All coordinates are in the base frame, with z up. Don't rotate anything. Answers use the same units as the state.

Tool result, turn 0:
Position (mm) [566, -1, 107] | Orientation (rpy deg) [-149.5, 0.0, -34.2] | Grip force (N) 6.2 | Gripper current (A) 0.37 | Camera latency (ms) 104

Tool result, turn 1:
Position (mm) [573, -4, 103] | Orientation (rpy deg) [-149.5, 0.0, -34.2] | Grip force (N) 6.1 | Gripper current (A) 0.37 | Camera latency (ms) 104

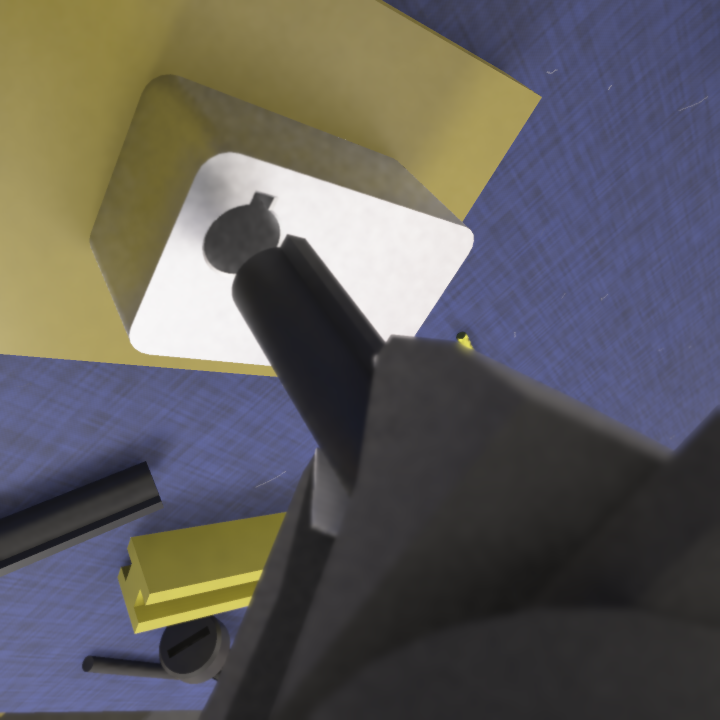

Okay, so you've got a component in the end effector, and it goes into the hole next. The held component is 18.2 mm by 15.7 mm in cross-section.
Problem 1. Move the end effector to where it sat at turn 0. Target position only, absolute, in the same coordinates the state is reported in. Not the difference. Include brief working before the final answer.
Now at [573, -4, 103]
Move by [-7, 3, 4]
x: 573 - 7 = 566
y: -4 + 3 = -1
z: 103 + 4 = 107
Answer: [566, -1, 107]

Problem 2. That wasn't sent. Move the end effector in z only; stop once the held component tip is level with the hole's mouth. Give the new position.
[573, -4, 89]

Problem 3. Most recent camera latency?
104 ms
